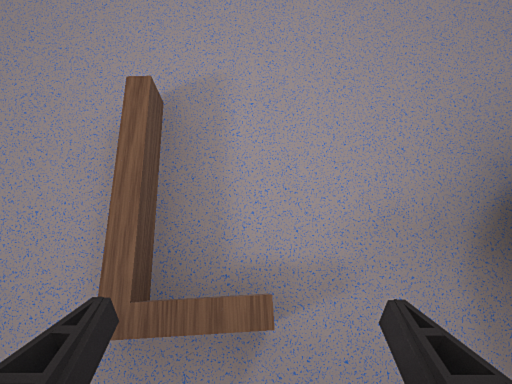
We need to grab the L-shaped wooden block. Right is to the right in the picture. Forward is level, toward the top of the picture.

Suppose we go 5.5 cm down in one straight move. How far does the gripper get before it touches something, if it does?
About 4.0 cm
